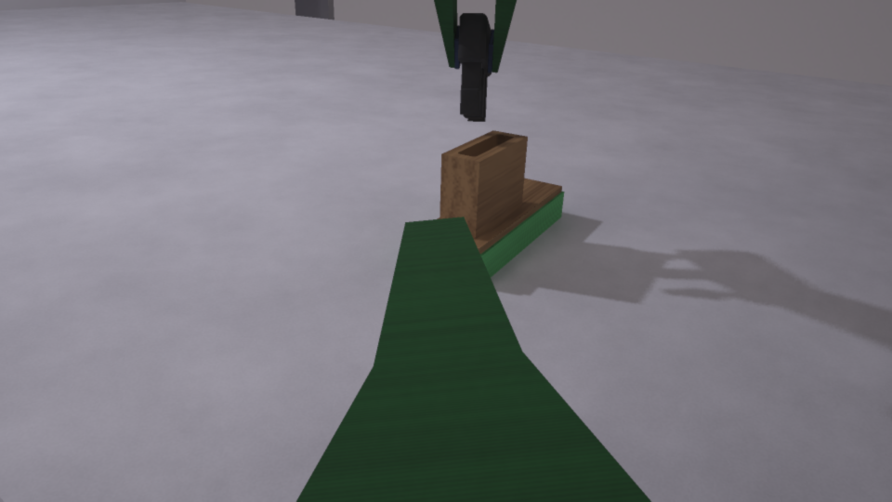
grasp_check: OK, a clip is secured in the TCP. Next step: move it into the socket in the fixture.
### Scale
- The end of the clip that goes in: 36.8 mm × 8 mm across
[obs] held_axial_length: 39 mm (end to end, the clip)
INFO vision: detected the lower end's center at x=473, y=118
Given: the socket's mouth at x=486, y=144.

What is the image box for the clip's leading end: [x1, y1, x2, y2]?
[459, 113, 485, 121]
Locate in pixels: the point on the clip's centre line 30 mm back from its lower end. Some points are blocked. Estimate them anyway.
x=476, y=46
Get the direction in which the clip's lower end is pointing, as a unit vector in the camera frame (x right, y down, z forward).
[-0.04, 0.99, 0.12]
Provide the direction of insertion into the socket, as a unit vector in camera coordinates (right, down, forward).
[-0.03, 0.90, 0.43]
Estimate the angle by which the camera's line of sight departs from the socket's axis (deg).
74.1 deg
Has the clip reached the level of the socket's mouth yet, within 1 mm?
no
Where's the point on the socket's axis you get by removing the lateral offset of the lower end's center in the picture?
x=488, y=120
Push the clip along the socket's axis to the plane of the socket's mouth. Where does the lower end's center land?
x=472, y=141
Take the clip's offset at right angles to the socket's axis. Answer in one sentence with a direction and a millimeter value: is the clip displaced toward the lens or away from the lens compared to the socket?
It is displaced 3.6 mm away from the lens.
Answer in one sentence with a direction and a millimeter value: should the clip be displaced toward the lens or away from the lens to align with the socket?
It should be displaced 3.6 mm toward the lens.
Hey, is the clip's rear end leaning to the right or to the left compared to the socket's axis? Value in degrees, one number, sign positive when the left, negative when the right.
0.4
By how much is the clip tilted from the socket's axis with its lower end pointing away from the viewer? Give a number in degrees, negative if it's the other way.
-18.9
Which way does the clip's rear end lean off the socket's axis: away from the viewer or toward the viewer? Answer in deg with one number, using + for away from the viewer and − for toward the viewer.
18.9
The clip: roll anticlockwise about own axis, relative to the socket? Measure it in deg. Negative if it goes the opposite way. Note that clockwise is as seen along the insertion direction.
22.2
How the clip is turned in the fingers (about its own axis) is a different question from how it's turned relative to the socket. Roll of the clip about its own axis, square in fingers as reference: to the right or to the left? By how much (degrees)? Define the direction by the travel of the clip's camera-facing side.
left, 1.4 deg
